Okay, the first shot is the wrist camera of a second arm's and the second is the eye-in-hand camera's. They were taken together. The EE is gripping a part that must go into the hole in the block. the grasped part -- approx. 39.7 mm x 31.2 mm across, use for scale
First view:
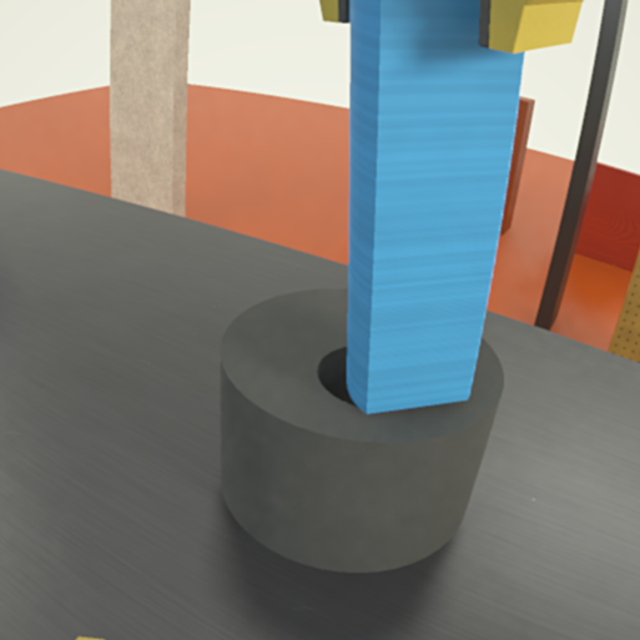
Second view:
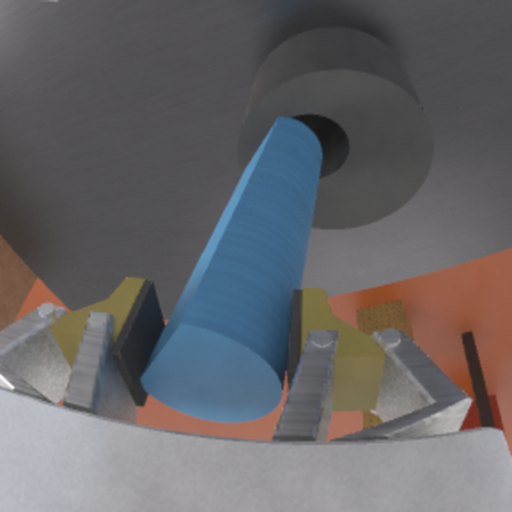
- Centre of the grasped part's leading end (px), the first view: [408, 381]
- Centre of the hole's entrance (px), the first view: [376, 375]
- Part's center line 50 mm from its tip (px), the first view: [422, 248]
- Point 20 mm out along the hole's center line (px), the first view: [384, 323]
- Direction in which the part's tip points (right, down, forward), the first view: [0.02, 0.73, 0.68]
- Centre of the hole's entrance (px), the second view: [309, 148]
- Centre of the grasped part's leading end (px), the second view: [281, 154]
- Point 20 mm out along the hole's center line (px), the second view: [309, 172]
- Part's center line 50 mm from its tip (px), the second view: [263, 206]
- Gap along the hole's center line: 5.3 mm
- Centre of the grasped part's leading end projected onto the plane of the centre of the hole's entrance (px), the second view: [282, 148]
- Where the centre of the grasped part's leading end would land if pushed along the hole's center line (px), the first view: [406, 394]
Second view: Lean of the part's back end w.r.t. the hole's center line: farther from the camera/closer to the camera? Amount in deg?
Closer, 11.2°
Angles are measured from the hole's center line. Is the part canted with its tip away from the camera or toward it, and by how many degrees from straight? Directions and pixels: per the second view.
Tip away from the camera, 11.2°
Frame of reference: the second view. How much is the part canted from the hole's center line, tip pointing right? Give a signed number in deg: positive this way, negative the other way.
5.3
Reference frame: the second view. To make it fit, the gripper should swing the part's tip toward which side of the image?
Left
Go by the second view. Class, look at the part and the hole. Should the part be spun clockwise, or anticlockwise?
anticlockwise
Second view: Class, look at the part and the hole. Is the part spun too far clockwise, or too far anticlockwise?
clockwise
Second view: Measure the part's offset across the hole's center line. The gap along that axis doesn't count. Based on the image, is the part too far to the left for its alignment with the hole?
Yes
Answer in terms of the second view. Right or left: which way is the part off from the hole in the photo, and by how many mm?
Left, 13.5 mm
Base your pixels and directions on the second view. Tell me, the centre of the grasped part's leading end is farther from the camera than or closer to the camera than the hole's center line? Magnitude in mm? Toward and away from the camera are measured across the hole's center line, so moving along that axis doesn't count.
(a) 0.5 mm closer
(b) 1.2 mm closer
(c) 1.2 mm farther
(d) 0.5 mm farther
c
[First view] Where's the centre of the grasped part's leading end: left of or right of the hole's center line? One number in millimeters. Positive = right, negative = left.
10.8
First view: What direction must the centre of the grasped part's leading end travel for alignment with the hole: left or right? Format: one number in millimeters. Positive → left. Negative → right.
10.8
